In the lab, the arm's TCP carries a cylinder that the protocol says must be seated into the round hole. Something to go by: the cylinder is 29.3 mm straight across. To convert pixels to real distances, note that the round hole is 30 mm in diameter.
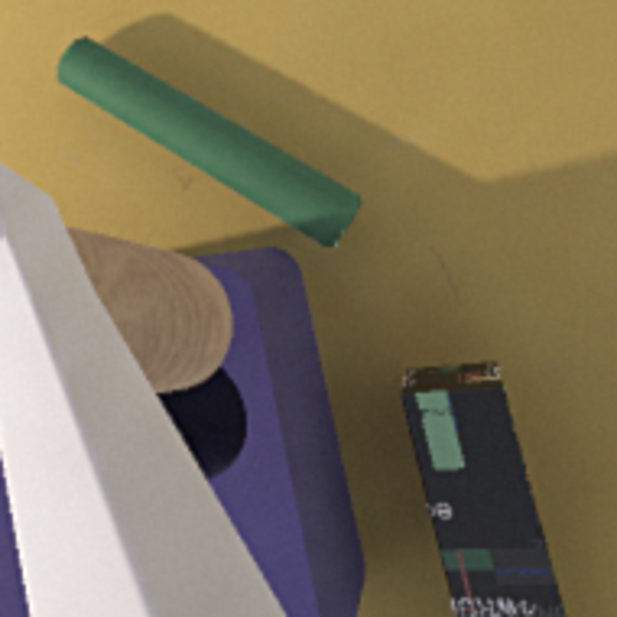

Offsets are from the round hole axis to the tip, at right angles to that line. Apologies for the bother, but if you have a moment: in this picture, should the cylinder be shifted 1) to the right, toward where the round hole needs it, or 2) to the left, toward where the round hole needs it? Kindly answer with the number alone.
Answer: 2
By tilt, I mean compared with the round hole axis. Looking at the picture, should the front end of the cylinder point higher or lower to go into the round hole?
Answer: higher
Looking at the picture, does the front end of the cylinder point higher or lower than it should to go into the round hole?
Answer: lower
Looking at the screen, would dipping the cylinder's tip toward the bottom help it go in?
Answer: No
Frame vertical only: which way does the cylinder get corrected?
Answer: Toward the bottom
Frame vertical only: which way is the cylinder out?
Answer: Toward the top
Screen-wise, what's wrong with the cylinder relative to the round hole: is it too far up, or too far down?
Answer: It's too far up on the screen.
